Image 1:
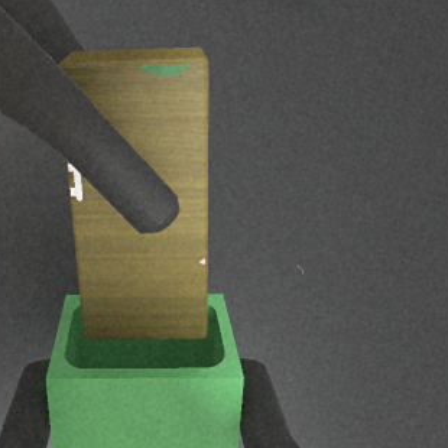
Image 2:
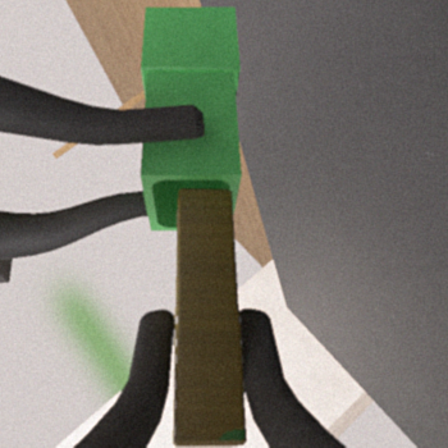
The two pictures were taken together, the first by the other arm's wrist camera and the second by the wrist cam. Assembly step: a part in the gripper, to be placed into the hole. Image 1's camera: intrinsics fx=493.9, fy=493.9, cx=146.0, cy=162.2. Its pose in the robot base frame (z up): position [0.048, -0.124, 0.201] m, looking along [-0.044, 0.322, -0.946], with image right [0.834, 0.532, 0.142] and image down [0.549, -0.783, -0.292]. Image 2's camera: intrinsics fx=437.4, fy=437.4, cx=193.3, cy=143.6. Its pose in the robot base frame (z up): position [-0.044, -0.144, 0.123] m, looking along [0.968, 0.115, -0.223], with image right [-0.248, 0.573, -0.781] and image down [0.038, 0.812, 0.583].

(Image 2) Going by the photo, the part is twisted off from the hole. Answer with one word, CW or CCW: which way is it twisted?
CW
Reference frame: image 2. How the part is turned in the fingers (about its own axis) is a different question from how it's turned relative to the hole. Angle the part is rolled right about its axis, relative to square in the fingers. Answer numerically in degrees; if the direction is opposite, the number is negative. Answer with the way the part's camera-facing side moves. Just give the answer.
5
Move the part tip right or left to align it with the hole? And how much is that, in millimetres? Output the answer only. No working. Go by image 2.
Left, 2.8 mm
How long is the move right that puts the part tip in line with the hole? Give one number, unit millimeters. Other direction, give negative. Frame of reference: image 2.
-2.8
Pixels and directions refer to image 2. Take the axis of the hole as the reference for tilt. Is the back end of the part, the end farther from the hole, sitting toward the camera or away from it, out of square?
Toward the camera
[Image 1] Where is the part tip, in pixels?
(146, 318)
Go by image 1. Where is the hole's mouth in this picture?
(144, 331)
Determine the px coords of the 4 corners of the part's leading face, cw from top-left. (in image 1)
(96, 300), (200, 300), (203, 338), (87, 339)
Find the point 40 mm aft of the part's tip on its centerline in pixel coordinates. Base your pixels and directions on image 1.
(136, 107)
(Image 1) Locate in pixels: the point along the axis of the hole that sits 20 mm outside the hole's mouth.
(144, 232)
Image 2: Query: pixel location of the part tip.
(202, 208)
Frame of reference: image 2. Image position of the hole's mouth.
(190, 206)
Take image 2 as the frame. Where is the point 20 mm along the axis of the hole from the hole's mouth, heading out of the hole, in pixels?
(191, 288)
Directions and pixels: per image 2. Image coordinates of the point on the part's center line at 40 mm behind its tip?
(205, 395)
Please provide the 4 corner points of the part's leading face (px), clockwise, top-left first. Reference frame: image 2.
(181, 187), (229, 189), (220, 226), (179, 226)
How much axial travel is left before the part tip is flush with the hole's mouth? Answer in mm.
0.6 mm
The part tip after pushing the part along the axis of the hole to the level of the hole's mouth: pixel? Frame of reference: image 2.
(202, 206)
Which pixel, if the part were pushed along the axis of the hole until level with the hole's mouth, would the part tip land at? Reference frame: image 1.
(146, 321)
